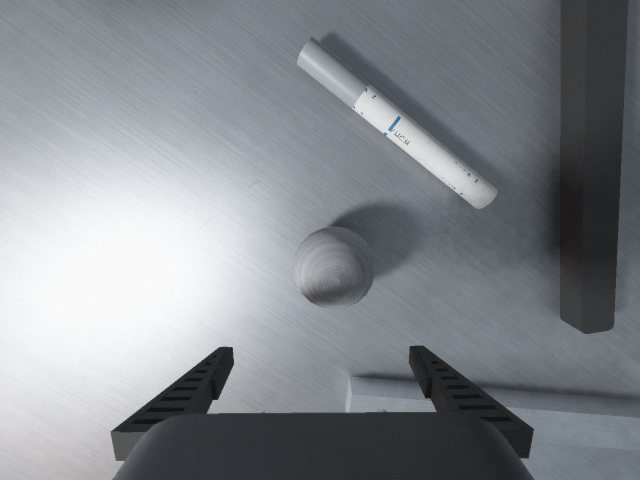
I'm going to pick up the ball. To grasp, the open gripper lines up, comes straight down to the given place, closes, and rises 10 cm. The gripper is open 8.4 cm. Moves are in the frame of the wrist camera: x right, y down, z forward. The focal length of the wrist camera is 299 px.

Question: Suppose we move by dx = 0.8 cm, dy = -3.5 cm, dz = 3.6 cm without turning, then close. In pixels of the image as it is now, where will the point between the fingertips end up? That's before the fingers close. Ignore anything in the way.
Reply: (333, 272)

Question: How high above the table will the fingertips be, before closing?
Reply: 2.6 cm

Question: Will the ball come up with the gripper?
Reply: Yes

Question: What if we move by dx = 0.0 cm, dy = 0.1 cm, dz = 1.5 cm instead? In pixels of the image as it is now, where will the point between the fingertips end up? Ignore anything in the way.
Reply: (321, 345)

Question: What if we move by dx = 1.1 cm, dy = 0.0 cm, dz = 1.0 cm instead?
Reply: (342, 347)

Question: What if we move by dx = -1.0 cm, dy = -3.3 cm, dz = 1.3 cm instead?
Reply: (303, 283)
